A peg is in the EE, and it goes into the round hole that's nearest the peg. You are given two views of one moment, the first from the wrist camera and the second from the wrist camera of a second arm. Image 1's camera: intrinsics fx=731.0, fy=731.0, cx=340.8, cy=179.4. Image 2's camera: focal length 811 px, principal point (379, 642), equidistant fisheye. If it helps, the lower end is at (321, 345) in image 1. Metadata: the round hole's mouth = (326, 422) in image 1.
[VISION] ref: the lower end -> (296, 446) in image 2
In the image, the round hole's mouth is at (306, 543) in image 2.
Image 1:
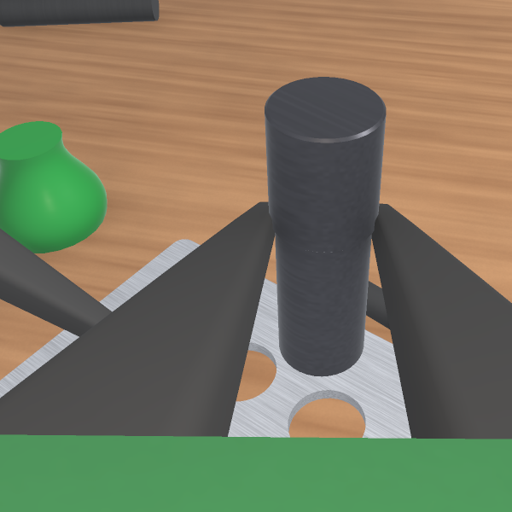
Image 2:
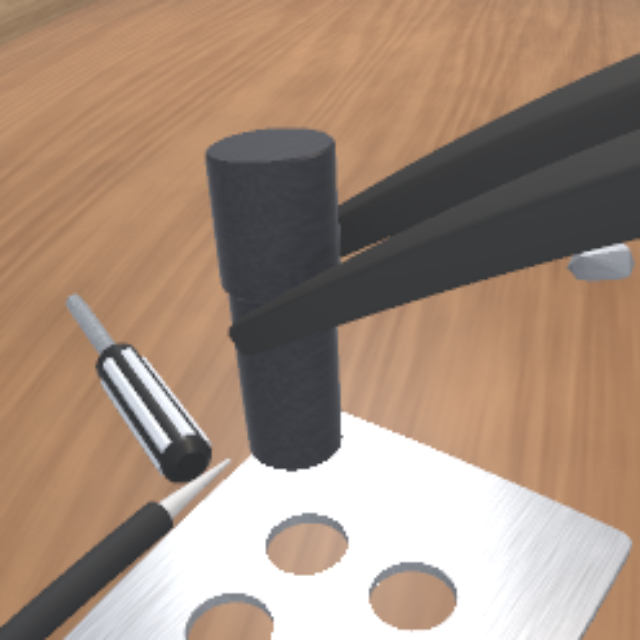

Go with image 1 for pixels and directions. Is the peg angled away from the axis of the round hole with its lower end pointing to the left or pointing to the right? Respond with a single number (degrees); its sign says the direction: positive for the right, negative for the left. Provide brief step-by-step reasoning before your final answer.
Lower end at (321, 345)
50 mm back along its center line: (324, 174)
If it were straight, that would be at (309, 175)
The difference has a component of 14.7 px to the right
At about 5.23 px/mm, that's 14.7 / 5.23 = 2.8 mm
Its top leans asin(2.8 / 50) = 3° that way, so its lower end points to the left
Answer: -3

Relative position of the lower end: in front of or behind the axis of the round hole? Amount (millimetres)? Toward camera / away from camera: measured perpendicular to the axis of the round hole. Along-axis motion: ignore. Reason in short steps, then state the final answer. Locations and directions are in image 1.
Image 1: lower end at (321, 345), round hole at (326, 422)
Image 2: lower end at (296, 446), round hole at (306, 543)
Let g be the gap along the axis, d the offset away from image 1's camera, and s the offset to the right in image 1
s ≈ 0.0 mm
In image 1 it looks 17.1 mm out along the axis: 0.56 g + 0.83 d = 17.1
In image 2 it looks 0.0 mm across the axis (right is positive): -1.0 d + 0.02 s = 0.0
Solving: g = 30.5 mm, d = 0.0 mm
Answer: 0.0 mm
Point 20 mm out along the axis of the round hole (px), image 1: (323, 374)
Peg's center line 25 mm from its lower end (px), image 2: (286, 344)
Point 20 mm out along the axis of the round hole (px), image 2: (300, 482)
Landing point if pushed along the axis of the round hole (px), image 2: (306, 543)
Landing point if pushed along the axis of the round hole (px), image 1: (326, 422)
